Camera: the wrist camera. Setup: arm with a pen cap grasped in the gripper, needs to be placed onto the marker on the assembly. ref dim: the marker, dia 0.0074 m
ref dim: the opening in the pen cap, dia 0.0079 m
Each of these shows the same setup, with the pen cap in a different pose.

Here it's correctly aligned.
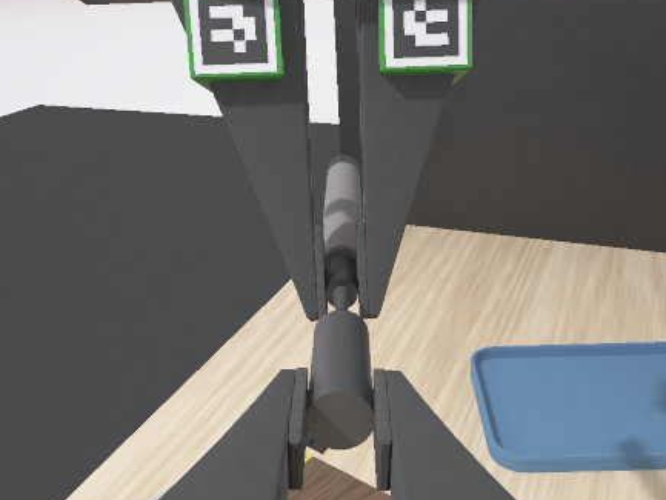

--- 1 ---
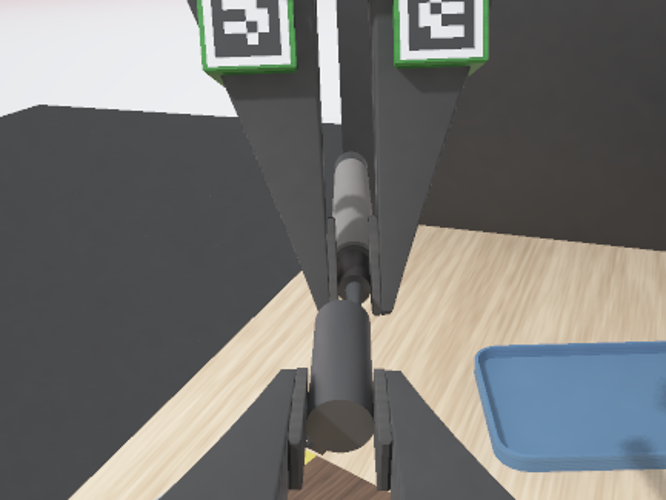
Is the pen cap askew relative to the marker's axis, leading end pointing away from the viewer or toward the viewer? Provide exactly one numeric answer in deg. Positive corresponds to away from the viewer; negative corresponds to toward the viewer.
-7
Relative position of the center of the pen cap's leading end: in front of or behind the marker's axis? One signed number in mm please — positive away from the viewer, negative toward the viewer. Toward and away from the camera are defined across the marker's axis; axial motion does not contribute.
-0.9
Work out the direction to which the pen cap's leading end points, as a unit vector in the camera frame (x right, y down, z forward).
[-0.01, -0.53, 0.85]

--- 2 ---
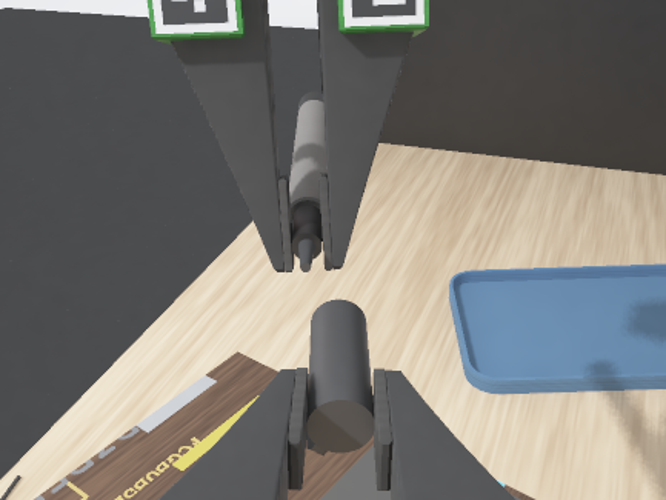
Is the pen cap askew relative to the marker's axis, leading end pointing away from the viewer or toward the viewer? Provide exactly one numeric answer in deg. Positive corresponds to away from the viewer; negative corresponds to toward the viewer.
0
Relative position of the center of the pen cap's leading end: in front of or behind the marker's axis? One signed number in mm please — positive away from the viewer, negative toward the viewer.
0.2
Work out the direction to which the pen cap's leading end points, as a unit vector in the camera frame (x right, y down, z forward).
[-0.04, -0.54, 0.84]

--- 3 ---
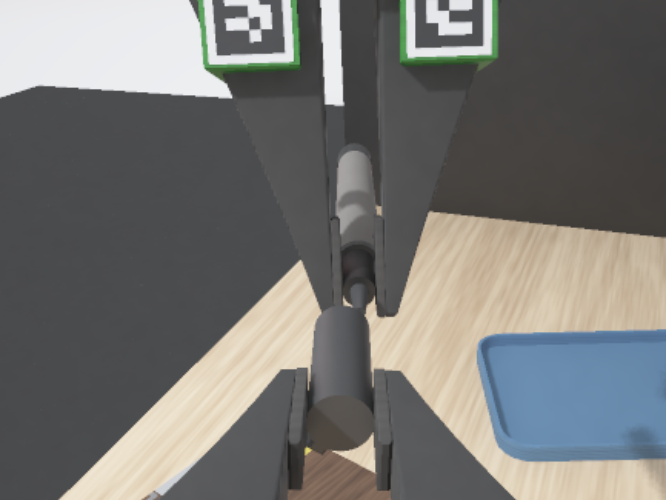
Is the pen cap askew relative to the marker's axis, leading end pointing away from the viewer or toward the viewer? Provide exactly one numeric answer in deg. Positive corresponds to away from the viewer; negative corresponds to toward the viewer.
-2
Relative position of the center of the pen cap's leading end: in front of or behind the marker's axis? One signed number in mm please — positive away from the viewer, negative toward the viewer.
0.6
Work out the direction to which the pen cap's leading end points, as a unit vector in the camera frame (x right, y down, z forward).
[-0.02, -0.48, 0.88]

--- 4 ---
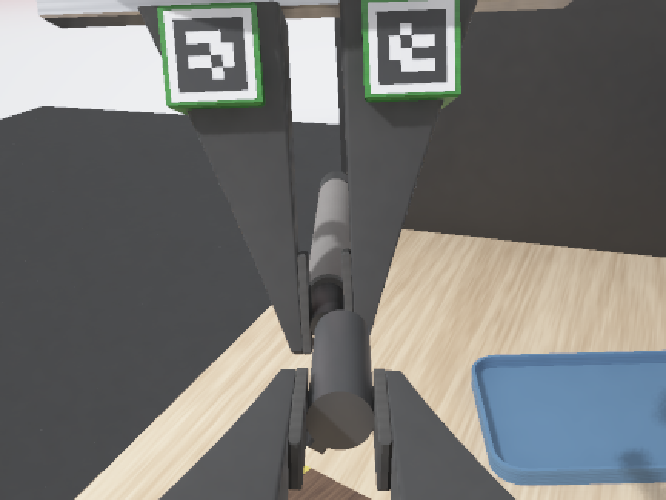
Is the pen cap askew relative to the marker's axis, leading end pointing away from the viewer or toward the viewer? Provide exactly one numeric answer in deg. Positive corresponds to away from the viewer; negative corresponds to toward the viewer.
0
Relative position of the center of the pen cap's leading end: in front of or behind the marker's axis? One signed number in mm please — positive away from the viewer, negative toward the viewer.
-3.9
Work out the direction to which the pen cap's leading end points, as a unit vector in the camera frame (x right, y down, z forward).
[-0.02, -0.43, 0.90]

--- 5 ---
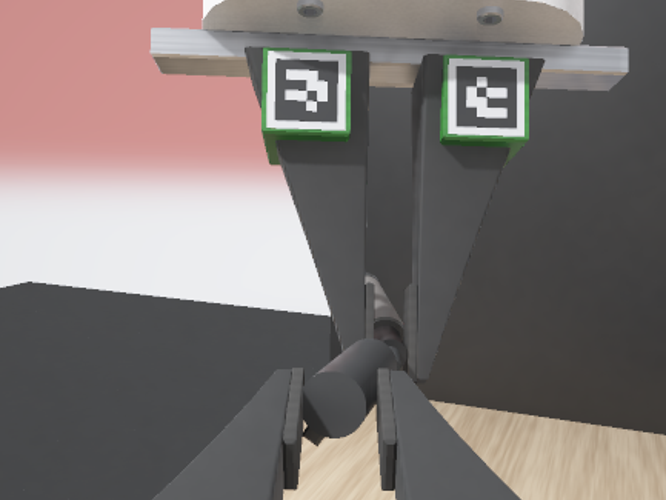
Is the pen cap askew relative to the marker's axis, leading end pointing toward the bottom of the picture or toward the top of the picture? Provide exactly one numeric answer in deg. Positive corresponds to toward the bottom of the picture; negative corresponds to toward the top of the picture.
1
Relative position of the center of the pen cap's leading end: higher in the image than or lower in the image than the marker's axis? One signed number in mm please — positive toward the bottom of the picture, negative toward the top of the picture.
-0.7
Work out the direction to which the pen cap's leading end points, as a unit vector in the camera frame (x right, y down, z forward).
[0.20, -0.16, 0.97]

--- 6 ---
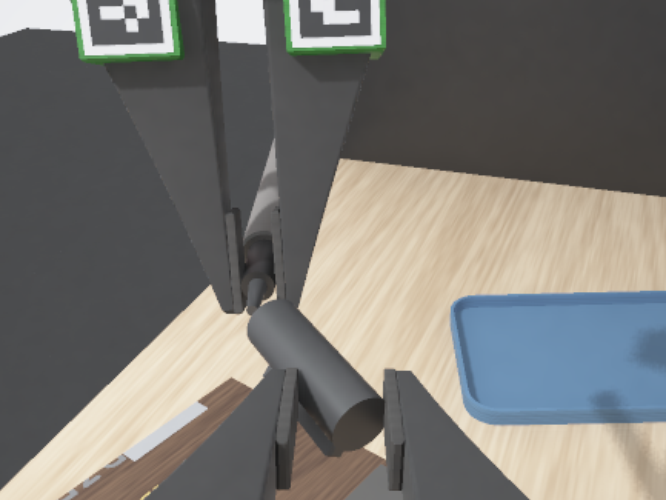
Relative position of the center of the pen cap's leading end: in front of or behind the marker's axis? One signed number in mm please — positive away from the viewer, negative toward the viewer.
-2.8
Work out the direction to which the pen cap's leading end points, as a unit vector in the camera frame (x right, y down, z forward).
[-0.54, -0.53, 0.65]

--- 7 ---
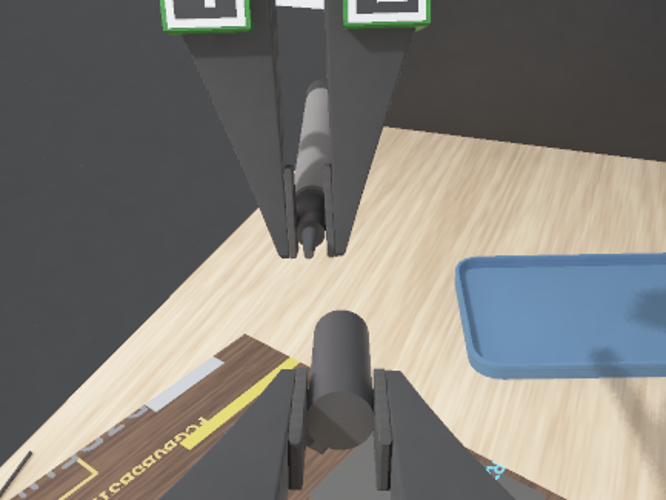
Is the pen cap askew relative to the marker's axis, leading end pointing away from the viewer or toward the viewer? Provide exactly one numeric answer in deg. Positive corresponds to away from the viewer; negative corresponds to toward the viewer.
8
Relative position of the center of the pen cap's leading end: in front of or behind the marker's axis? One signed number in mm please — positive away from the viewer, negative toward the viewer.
1.3
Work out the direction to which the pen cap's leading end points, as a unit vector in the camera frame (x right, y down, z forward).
[-0.02, -0.43, 0.90]
